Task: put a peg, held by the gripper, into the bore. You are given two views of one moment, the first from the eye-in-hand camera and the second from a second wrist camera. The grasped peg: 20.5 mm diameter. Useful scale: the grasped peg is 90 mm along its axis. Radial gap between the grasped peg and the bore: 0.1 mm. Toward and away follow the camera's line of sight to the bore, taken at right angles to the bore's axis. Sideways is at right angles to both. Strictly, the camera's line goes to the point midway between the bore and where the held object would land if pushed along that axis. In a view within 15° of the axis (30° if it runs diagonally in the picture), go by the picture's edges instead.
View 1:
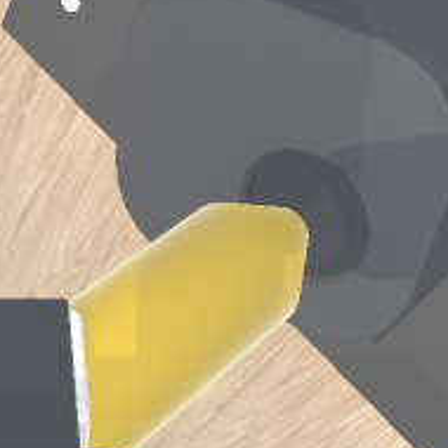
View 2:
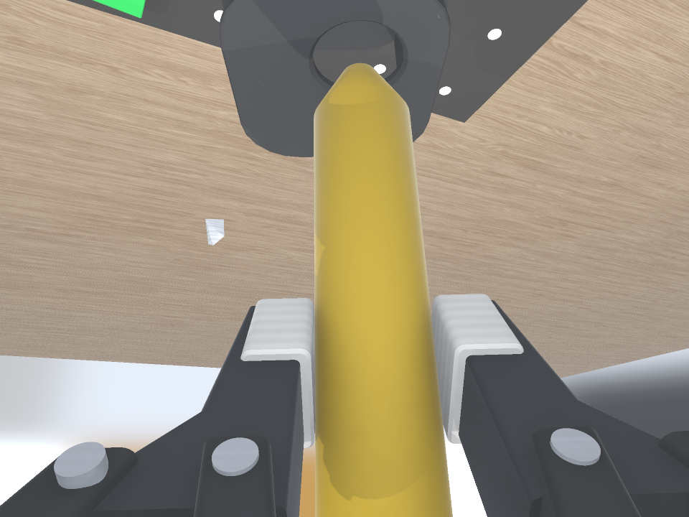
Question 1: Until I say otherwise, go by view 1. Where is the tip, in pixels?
(285, 231)
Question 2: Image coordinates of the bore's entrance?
(300, 219)
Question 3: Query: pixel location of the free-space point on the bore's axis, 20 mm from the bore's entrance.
(224, 278)
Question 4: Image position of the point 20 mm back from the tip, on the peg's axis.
(206, 292)
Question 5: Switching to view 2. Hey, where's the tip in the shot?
(359, 76)
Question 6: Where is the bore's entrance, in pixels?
(358, 62)
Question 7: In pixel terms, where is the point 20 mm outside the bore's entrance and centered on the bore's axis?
(362, 133)
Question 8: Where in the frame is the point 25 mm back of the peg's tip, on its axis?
(364, 170)
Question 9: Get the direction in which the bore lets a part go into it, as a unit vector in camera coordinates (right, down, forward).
[-0.03, -0.91, 0.41]
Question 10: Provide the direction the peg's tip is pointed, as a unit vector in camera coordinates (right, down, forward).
[-0.03, -0.91, 0.41]
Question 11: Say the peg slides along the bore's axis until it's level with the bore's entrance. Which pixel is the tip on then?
(358, 62)
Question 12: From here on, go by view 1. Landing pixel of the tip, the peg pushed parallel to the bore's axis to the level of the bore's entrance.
(300, 219)
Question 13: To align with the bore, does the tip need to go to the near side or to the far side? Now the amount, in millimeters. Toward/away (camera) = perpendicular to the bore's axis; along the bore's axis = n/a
0 mm
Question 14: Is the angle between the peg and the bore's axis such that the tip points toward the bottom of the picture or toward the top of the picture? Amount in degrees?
0°
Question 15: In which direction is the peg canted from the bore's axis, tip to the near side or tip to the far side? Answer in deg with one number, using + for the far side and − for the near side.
0
